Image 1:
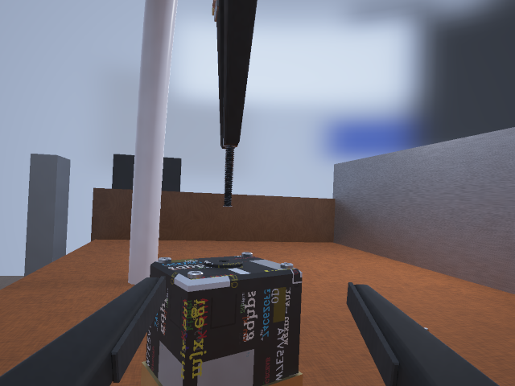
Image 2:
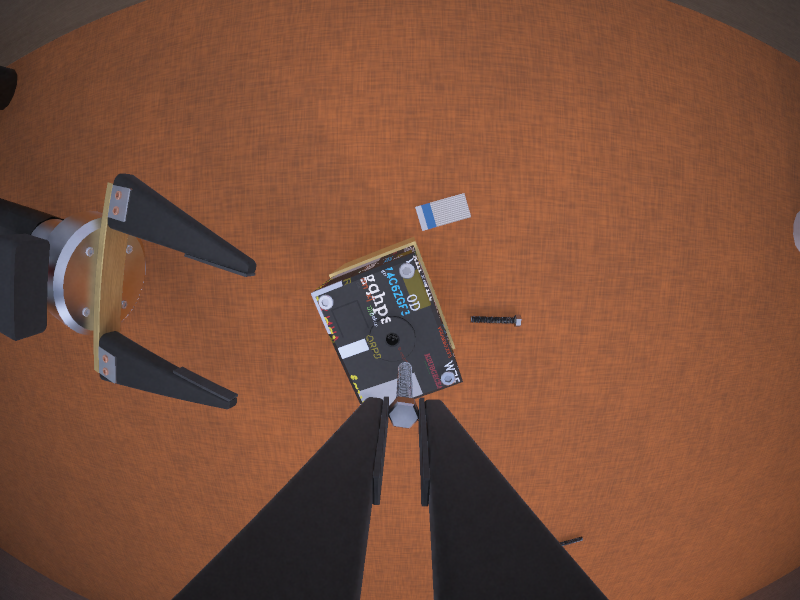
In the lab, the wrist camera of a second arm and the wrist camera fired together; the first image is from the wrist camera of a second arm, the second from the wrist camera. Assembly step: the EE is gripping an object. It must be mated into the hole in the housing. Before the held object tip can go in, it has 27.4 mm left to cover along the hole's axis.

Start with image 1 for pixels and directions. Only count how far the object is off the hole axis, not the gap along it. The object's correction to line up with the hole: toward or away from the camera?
Toward
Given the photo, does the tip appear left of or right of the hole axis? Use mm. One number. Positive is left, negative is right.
-1.0
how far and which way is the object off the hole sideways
1.0 mm right
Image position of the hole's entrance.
(223, 260)
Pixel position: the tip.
(227, 206)
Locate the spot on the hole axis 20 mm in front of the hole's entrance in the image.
(225, 221)
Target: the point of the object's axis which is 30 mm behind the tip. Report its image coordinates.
(230, 149)
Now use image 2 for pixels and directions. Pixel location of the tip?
(405, 368)
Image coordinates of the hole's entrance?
(392, 339)
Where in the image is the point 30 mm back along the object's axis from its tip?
(403, 406)
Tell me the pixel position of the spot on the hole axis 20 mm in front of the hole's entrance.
(389, 356)
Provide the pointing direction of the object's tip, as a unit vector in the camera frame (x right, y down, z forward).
[0.02, -0.20, 0.98]
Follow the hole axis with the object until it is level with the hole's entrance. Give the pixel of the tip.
(405, 344)
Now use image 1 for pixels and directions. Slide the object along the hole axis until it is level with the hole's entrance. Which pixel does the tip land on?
(225, 258)
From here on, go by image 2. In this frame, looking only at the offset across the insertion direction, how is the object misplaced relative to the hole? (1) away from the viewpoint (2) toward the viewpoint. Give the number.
1
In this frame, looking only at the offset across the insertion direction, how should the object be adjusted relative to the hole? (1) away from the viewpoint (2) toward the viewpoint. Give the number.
2
